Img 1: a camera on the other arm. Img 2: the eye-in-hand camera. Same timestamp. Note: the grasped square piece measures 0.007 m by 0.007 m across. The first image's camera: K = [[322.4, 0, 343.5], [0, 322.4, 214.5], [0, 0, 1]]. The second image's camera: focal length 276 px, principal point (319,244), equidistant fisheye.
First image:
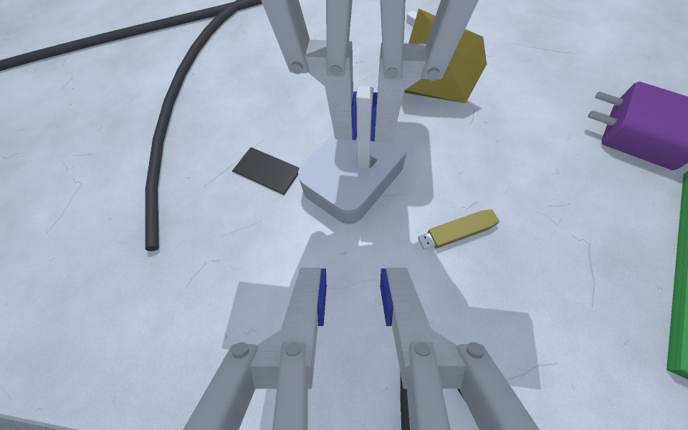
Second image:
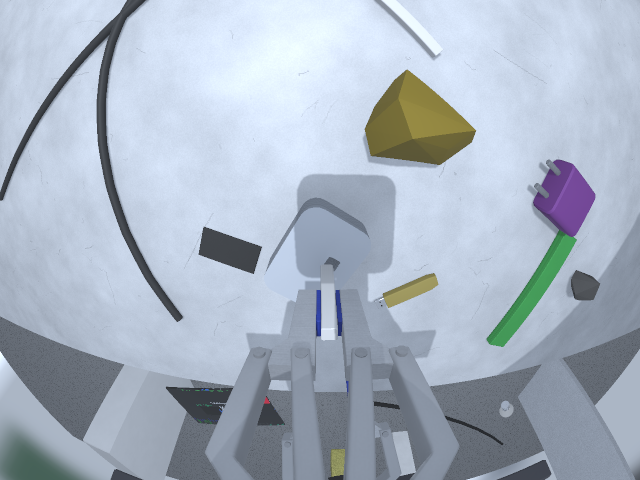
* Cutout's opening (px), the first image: (368,160)
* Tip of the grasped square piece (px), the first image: (363,163)
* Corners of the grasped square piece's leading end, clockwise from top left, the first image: (358,157), (370,158), (369,168), (356,167)
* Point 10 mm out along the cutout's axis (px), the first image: (369,150)
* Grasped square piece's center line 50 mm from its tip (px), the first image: (364,96)
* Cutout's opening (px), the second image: (331,264)
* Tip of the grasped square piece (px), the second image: (326,269)
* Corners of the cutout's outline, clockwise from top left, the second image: (329,256), (340,262), (333,272), (322,266)
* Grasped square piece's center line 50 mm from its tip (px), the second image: (329,330)
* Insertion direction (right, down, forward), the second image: [0.00, -0.43, 0.90]
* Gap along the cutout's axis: 1.3 mm
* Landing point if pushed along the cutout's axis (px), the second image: (326,268)
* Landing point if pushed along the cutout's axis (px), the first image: (363,164)

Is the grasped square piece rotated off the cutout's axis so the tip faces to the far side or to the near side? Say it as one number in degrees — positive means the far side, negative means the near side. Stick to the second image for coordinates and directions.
0

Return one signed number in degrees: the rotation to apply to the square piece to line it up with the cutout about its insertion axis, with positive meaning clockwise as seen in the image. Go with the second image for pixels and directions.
32

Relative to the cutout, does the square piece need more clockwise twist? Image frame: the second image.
Yes.

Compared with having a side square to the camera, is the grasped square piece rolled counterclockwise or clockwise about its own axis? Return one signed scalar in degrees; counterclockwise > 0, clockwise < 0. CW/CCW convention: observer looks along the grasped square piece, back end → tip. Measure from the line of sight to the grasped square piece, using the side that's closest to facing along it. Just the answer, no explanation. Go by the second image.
-3

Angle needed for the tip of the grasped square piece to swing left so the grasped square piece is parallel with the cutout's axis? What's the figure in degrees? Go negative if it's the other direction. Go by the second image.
0

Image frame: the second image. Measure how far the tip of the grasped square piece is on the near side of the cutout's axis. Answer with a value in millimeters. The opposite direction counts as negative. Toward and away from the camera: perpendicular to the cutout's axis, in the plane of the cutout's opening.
-2.6

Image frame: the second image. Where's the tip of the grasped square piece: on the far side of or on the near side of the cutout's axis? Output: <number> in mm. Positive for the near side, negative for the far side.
-2.6
